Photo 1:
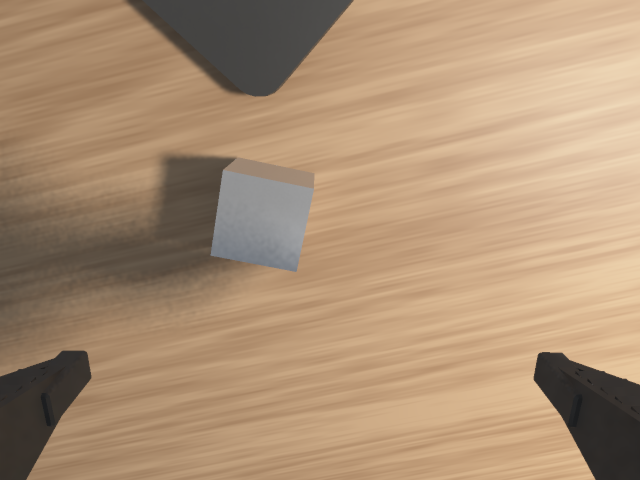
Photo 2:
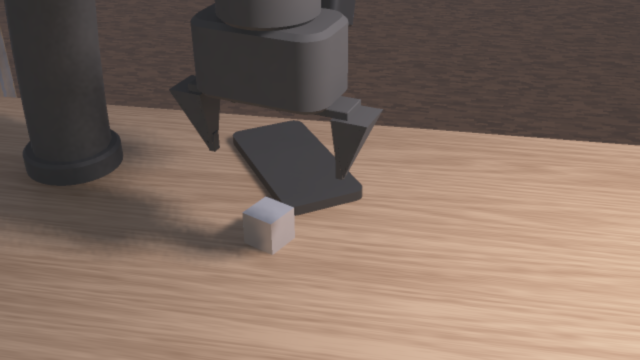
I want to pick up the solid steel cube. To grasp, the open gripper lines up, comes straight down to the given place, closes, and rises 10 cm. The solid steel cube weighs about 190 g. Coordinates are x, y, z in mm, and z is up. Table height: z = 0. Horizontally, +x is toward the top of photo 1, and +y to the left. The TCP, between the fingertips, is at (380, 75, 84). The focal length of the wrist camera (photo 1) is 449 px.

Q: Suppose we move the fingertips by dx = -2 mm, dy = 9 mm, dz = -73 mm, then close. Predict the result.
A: It slips out as the fingers close.

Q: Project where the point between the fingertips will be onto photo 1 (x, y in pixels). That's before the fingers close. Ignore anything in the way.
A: (291, 258)
